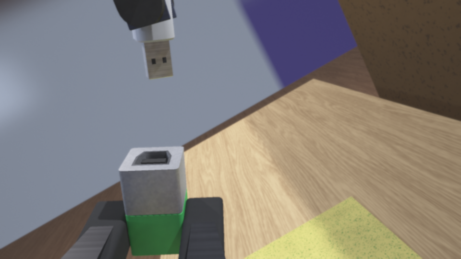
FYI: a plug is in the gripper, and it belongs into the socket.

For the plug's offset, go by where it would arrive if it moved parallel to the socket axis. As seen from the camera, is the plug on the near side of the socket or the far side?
far

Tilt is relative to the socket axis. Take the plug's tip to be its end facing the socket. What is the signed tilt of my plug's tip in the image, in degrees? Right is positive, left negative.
2°

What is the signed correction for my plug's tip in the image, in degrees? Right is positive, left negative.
-2°

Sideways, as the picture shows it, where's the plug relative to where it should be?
Too far right
